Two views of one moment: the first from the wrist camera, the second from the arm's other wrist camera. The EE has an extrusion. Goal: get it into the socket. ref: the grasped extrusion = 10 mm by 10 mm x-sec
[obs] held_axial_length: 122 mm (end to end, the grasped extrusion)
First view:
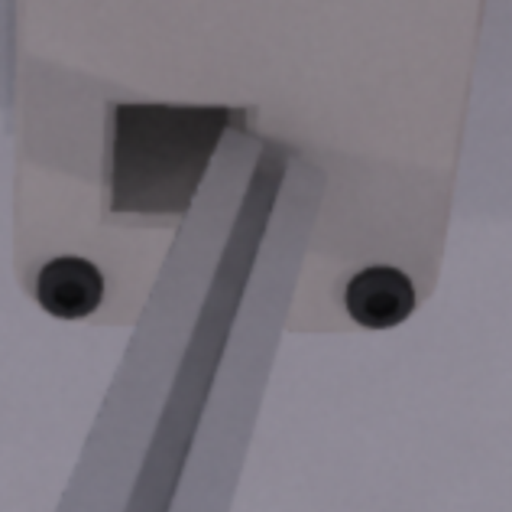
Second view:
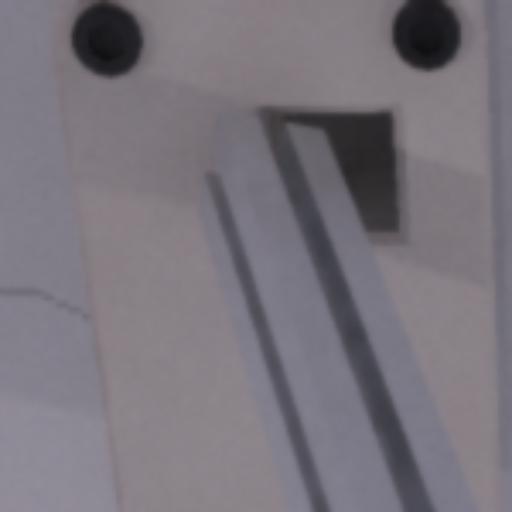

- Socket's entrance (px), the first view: [177, 166]
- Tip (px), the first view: [254, 196]
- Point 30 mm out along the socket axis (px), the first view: [189, 375]
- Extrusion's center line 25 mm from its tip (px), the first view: [209, 317]
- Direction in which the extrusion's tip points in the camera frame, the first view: [0.28, -0.42, 0.86]
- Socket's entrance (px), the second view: [335, 177]
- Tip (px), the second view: [259, 168]
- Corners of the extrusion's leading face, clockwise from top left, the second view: [219, 108], [323, 129], [297, 225], [195, 206]
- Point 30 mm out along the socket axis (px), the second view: [323, 296]
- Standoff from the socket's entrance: 1.9 mm
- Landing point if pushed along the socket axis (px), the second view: [260, 161]
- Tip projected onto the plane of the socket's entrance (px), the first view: [253, 184]
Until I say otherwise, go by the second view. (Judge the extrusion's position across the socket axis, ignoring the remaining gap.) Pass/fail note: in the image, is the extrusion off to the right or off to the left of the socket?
Off to the left
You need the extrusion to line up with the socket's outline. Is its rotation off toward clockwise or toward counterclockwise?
It's off toward clockwise.
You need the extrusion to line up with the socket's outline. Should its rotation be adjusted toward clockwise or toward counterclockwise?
It should be adjusted toward counterclockwise.
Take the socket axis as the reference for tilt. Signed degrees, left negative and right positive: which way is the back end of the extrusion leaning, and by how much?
+14°
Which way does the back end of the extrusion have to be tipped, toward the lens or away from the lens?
Toward the lens
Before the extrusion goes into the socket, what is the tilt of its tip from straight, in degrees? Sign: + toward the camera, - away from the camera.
+7°
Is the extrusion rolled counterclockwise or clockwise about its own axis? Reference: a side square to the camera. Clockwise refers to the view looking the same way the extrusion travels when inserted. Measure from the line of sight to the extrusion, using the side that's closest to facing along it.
Clockwise
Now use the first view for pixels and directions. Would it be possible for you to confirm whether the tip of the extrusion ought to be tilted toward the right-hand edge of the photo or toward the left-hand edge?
It ought to be tilted toward the left-hand edge.
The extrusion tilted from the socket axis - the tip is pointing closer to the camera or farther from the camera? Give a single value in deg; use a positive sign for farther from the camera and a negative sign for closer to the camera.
12
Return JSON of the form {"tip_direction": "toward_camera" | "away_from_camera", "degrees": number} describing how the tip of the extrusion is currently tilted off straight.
{"tip_direction": "away_from_camera", "degrees": 12}
